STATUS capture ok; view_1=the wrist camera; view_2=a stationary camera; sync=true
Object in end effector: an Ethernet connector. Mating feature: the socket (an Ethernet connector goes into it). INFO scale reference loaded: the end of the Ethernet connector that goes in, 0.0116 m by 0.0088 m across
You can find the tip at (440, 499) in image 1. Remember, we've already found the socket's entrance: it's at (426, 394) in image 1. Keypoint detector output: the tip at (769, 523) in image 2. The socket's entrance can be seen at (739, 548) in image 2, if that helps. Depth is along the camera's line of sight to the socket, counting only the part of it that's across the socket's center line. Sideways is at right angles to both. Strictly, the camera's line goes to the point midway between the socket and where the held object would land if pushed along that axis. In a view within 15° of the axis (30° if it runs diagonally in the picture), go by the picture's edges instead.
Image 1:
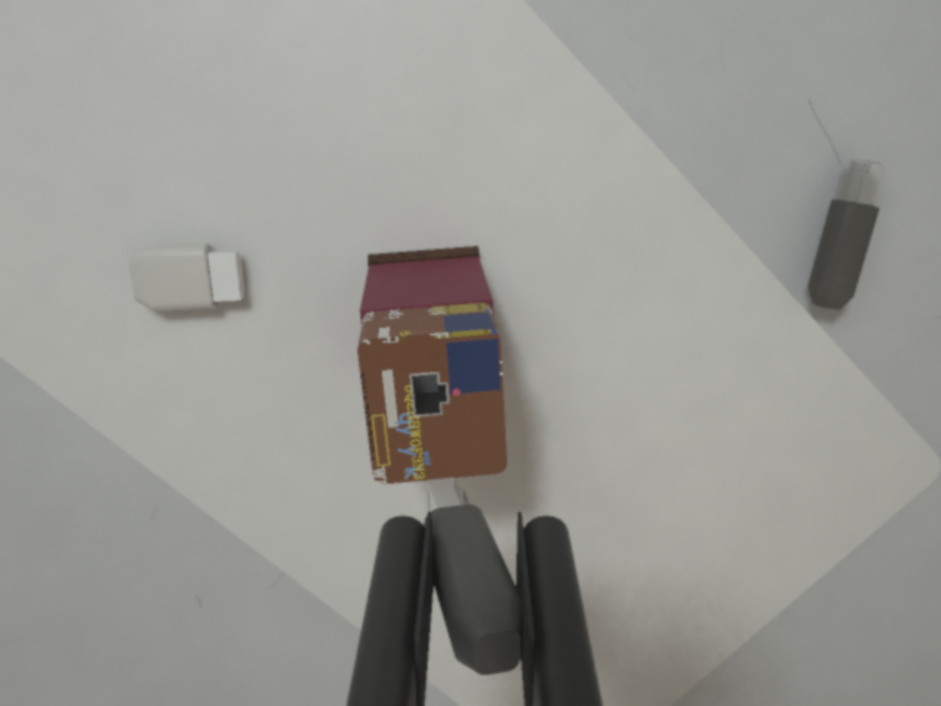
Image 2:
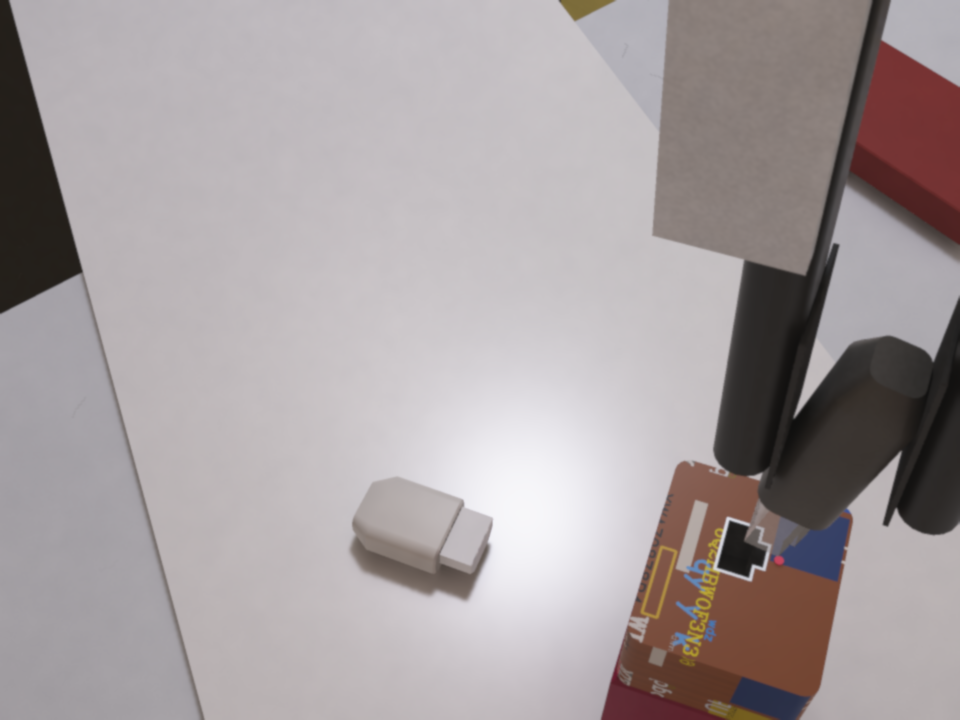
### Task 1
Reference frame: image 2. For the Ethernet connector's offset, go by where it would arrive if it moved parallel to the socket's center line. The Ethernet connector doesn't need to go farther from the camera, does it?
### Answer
Yes, it does.
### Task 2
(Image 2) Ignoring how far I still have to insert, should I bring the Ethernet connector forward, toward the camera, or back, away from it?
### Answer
I should bring it back.
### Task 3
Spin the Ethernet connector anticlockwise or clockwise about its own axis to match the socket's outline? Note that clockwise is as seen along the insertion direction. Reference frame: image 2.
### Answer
anticlockwise
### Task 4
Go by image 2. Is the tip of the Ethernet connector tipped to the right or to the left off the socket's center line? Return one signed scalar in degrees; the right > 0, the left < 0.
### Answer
-9
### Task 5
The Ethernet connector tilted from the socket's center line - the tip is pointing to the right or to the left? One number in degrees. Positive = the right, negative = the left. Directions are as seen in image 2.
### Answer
-9
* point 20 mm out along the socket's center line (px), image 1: (427, 426)
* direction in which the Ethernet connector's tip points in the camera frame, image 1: [-0.23, -0.35, 0.91]
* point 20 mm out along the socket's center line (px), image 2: (757, 503)
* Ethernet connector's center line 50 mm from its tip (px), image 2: (888, 381)
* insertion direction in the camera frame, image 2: [0.00, 0.58, 0.81]
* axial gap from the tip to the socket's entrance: 35.3 mm
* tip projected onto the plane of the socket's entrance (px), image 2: (735, 603)
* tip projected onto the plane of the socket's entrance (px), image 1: (436, 434)
